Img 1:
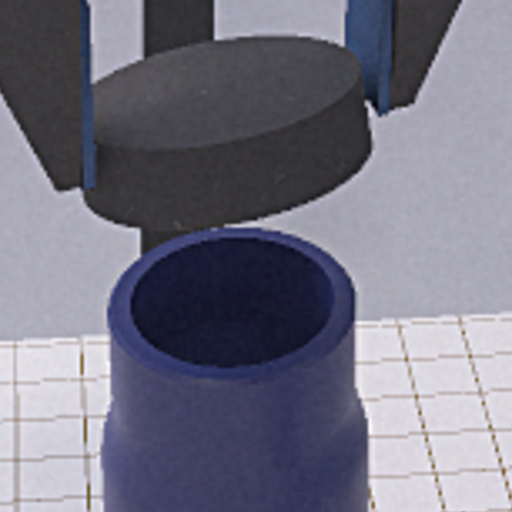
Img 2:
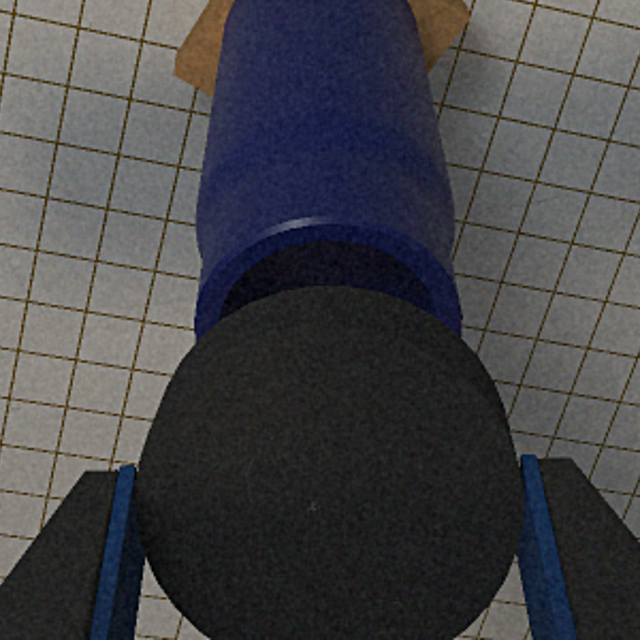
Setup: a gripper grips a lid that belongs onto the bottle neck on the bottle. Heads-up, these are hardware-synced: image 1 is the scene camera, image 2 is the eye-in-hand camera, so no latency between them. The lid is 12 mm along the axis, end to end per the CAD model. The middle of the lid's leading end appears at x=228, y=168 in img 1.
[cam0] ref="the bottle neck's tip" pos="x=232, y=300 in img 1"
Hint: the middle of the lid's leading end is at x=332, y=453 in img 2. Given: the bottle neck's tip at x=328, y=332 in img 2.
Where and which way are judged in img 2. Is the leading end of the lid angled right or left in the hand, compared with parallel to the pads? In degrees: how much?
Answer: 3° right
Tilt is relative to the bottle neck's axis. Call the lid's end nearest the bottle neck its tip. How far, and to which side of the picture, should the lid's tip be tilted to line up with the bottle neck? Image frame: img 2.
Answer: 3° to the left
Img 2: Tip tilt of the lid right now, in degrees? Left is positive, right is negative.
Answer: -3°
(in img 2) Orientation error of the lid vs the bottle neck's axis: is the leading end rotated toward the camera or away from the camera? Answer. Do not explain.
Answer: Away
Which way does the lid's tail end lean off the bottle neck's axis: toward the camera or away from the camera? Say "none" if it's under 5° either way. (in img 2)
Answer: Toward
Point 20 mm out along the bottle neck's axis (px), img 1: x=230, y=190
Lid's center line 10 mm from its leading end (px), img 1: x=217, y=103
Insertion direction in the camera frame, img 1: [-0.04, 0.89, 0.45]
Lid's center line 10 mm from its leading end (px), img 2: x=329, y=497
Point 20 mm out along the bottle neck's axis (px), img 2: x=331, y=435
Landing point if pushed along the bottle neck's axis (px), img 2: x=328, y=329
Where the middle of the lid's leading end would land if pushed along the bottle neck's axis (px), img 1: x=231, y=298
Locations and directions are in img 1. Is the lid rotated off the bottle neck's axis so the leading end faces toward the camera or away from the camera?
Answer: Toward
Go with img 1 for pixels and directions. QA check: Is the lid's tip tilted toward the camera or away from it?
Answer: The tip is tilted 14° toward the camera.
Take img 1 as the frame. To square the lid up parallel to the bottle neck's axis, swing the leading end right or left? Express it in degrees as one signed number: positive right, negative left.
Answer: -8
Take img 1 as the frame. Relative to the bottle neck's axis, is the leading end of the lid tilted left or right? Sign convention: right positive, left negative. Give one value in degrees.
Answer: 8
